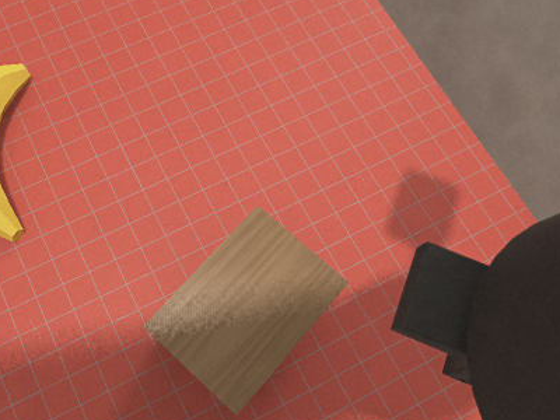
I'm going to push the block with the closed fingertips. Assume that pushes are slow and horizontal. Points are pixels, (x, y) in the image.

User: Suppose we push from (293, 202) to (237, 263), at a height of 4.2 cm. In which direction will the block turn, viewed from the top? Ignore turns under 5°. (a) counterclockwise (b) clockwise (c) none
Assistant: a
